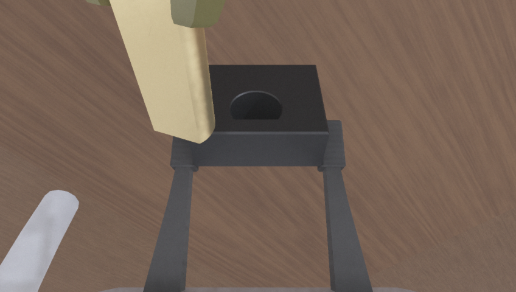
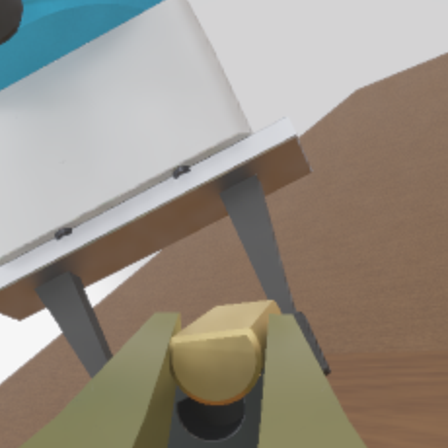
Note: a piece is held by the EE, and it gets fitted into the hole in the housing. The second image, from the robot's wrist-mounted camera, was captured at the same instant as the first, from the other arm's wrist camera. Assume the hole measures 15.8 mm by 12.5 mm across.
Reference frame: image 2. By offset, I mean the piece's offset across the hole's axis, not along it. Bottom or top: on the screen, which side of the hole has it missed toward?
top

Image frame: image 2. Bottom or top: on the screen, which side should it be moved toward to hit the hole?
bottom

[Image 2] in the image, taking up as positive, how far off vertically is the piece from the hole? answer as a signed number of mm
+21.2 mm

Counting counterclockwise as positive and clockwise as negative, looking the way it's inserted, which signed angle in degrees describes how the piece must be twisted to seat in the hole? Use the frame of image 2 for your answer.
19°

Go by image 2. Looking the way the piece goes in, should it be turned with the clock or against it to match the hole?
Against it

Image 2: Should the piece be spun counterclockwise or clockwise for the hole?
Counterclockwise

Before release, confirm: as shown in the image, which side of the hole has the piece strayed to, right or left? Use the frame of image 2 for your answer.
Right

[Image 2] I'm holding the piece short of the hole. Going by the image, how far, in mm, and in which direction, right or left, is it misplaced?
9.9 mm, right

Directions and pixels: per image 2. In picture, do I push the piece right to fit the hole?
No
